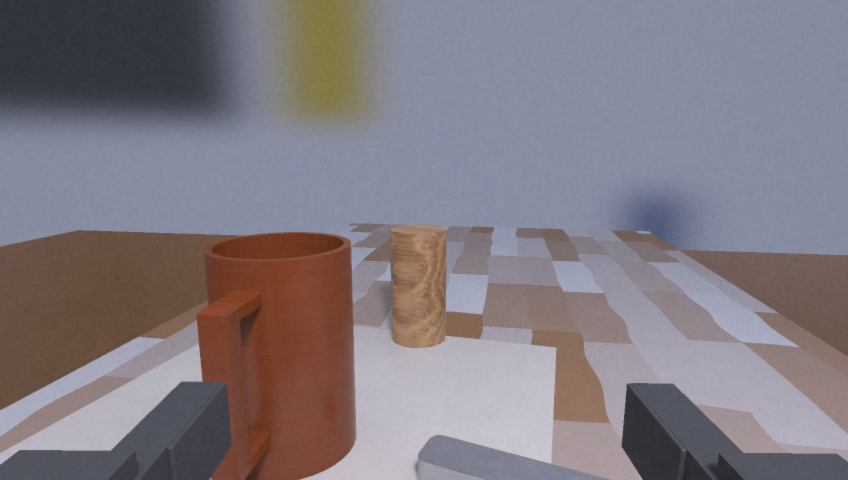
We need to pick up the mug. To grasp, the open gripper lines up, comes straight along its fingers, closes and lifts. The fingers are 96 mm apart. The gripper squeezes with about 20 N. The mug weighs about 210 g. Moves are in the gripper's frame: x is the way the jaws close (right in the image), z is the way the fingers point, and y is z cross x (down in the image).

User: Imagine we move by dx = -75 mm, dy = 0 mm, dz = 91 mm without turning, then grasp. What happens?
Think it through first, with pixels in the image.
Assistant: Open fingertips: (137, 297) and (363, 297)
Their height above the table: 89 mm
Way in: clear.
The fingers overlap it by 28 mm from their tips.
Width at the pads: 13 mm
Once gripped, the pads press on it head-on.
Weight: about 210 g
Center of mass: (280, 361)
The pads can hold that.
Answer: It's held firmly, and lifts cleanly.
